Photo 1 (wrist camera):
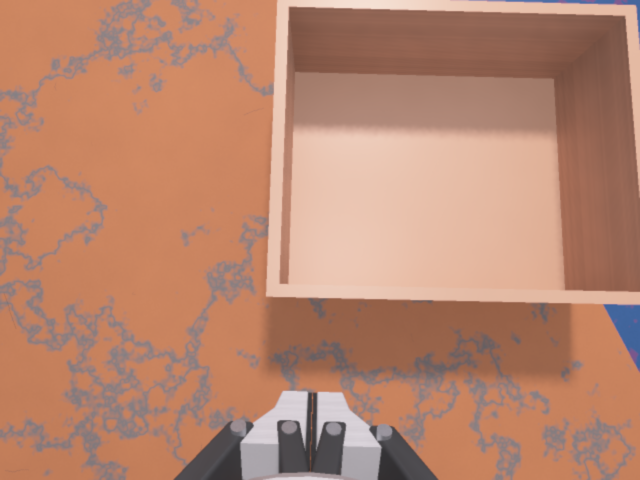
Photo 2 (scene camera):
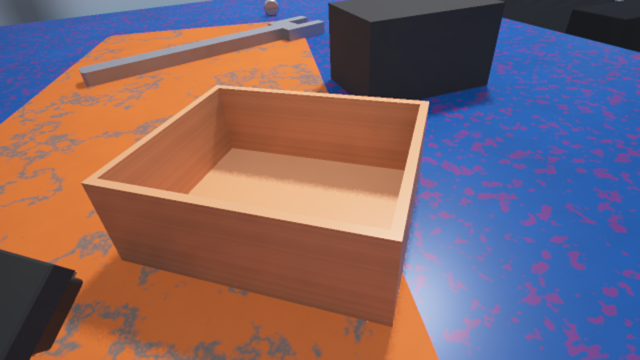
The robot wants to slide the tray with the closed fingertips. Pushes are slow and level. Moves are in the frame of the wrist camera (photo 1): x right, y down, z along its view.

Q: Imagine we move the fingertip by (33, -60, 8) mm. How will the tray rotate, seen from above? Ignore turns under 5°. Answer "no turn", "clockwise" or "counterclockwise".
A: no turn
